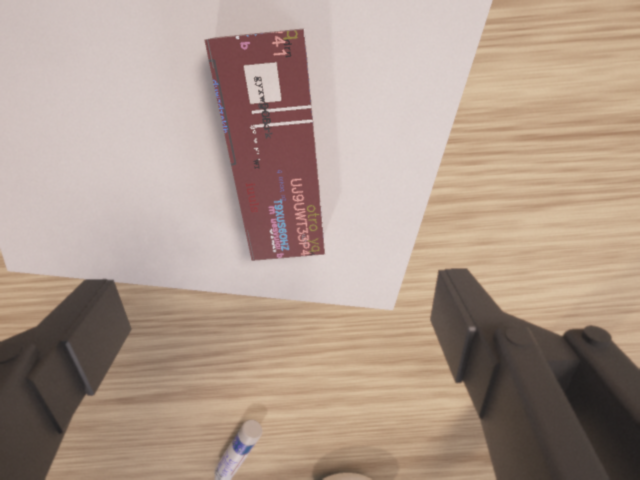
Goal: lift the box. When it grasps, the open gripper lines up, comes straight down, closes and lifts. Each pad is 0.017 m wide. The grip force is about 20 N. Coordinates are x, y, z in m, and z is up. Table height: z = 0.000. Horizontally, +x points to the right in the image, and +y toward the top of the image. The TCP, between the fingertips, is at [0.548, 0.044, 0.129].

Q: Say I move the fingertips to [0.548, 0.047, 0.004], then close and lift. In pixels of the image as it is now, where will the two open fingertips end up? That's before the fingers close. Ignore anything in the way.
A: [218, 149] and [368, 145]

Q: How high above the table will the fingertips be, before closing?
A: 0.004 m

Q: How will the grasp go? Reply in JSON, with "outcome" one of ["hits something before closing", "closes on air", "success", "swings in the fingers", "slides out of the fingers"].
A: {"outcome": "success"}

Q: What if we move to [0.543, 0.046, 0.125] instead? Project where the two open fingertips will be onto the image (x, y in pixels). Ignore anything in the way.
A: [107, 290] and [409, 280]

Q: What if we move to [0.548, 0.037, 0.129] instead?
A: [130, 323] and [429, 314]

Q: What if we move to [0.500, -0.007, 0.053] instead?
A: [117, 285] and [281, 280]
